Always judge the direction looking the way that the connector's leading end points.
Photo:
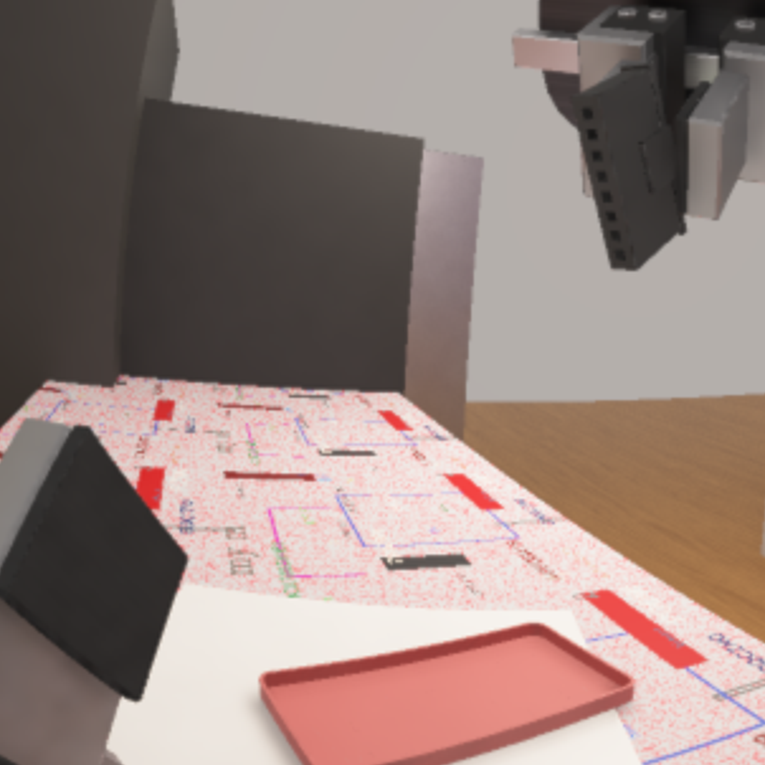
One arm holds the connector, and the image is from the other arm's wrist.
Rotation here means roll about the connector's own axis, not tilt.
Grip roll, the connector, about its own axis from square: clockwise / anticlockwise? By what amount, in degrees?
Clockwise, 14.2°

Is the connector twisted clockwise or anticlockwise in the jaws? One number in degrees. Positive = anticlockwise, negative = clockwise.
-14.2
